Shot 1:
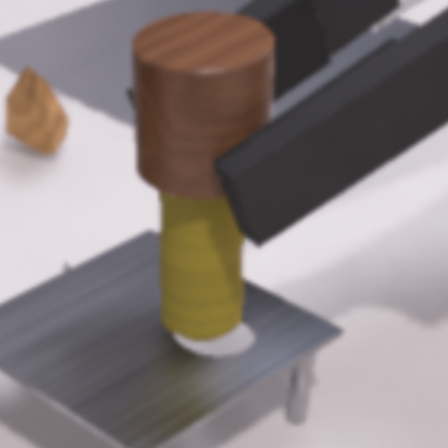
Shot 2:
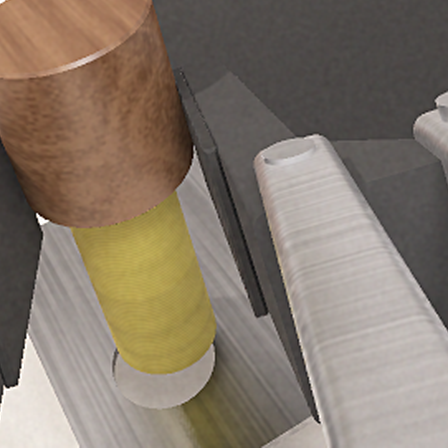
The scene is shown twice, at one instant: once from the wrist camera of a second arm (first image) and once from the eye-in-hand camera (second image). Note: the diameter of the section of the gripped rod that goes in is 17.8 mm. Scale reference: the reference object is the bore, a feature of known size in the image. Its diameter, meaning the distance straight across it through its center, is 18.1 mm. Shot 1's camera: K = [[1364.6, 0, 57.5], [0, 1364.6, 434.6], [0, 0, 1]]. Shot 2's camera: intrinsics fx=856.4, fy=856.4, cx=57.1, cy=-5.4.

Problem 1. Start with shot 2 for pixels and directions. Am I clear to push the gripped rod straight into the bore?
Not yet. Tilt the gripped rod's tail end 4° toward the camera, pivoting on its tip. Move the gripped rod 2.2 mm left and 2.2 mm toward the camera. Then push it straight in.
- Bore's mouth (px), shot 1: (214, 331)
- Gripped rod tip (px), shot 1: (201, 322)
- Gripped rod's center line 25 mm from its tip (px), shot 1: (201, 225)
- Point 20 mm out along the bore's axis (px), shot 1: (222, 254)
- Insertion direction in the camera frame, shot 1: [-0.01, 0.78, 0.63]
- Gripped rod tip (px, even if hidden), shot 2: (167, 337)
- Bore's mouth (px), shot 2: (162, 359)
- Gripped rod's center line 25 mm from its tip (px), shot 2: (130, 231)
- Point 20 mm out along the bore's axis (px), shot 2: (132, 284)
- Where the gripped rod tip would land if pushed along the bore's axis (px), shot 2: (170, 343)
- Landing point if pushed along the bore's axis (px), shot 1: (200, 330)
